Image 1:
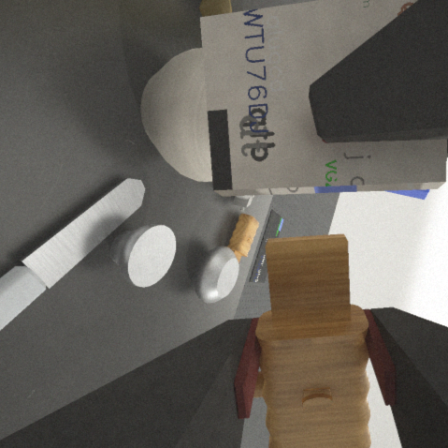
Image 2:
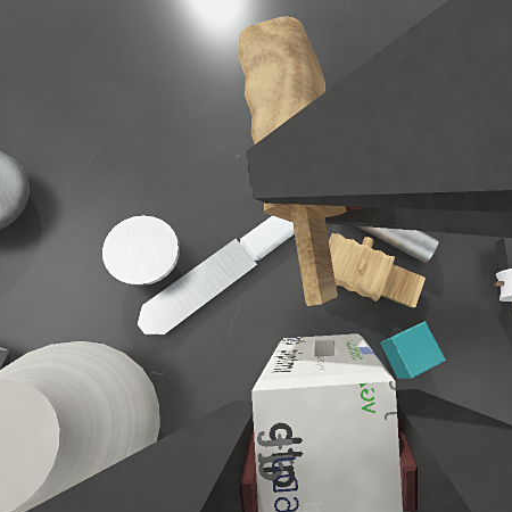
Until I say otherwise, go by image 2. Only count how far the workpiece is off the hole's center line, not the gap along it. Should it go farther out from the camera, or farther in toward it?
Farther in toward the camera, 1.8 mm.
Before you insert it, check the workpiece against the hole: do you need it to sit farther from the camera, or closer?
Closer
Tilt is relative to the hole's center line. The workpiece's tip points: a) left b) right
b
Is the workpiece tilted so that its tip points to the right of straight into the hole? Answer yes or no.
yes
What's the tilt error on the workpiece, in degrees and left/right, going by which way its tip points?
6.1° right
